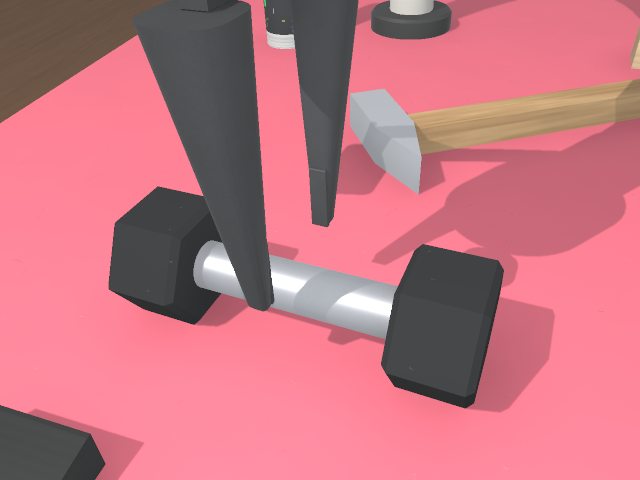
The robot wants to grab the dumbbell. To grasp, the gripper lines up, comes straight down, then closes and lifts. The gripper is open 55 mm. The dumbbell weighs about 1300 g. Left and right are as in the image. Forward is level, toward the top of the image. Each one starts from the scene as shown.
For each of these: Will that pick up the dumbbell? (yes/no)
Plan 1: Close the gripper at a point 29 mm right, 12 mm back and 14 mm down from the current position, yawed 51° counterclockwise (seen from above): no
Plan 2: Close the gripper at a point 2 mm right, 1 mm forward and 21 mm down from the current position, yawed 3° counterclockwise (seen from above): yes
